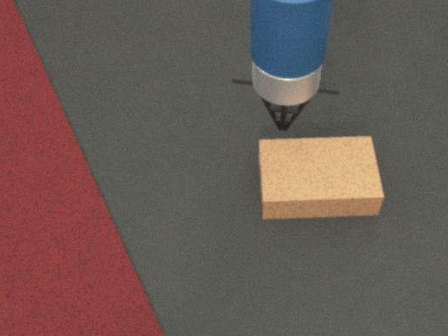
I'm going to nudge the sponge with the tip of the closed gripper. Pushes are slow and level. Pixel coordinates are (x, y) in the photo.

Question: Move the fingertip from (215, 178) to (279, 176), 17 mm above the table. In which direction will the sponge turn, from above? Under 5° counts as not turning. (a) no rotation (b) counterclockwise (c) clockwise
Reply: a

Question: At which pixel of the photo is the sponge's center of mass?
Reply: (317, 176)

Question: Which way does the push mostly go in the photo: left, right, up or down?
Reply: right
